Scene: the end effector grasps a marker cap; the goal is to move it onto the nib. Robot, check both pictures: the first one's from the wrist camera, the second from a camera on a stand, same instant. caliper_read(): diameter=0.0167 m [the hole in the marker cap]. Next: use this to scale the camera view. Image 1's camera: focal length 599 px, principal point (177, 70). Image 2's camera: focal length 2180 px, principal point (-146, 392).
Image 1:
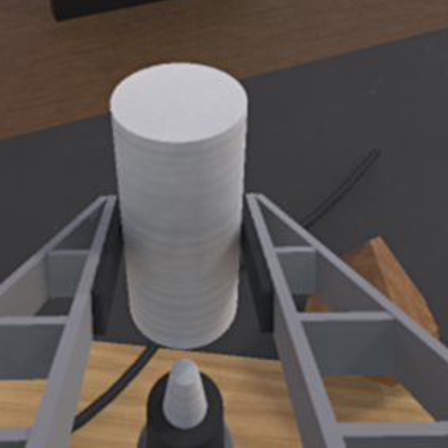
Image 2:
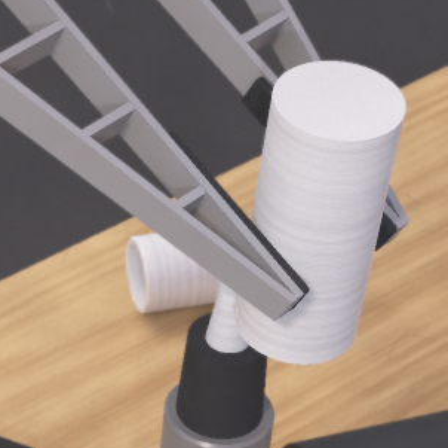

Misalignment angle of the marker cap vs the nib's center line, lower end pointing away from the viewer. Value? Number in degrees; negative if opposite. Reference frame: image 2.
0.9

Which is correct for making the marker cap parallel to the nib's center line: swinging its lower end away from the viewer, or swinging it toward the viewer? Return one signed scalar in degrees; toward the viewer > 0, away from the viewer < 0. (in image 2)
0.9

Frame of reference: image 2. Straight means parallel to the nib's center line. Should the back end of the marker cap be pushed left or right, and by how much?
Left, 1.8°

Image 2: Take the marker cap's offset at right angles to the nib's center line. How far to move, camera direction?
7.7 mm away from the camera.

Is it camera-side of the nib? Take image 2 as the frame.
Yes.
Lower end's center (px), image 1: (183, 300)
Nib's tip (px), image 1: (184, 371)
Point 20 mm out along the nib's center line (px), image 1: (183, 298)
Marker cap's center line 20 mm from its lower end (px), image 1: (181, 223)
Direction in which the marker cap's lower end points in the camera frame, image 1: [0.02, 0.85, 0.53]
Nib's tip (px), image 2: (234, 288)
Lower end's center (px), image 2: (295, 323)
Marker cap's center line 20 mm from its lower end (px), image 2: (313, 230)
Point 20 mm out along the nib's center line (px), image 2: (245, 193)
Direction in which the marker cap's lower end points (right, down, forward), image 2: [0.00, 0.71, 0.70]
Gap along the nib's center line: 0.5 mm
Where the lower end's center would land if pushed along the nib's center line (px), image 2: (295, 326)
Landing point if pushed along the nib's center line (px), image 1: (183, 302)

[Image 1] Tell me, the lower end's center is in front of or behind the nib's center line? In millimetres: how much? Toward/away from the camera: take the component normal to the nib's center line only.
13.2 mm behind

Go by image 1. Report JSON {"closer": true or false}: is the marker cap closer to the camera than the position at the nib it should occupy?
{"closer": false}
